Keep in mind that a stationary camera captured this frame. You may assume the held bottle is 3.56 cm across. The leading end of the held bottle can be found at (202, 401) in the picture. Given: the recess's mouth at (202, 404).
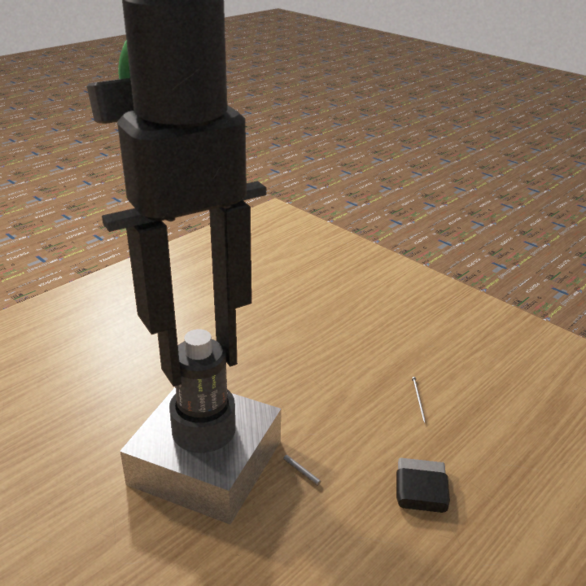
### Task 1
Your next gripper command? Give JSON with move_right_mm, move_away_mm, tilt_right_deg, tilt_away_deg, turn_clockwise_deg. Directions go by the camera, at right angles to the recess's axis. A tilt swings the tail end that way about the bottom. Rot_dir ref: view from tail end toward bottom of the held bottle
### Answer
{"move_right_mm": -0.3, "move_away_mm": -0.2, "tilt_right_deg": 0, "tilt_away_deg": 0, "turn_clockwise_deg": 0}
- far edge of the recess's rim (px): (200, 386)
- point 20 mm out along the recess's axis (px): (200, 382)
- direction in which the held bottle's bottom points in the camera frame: [-0.02, 0.83, 0.55]
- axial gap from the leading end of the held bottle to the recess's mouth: 0.19 cm
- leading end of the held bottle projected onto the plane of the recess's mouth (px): (202, 403)
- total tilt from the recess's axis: 0.0 deg
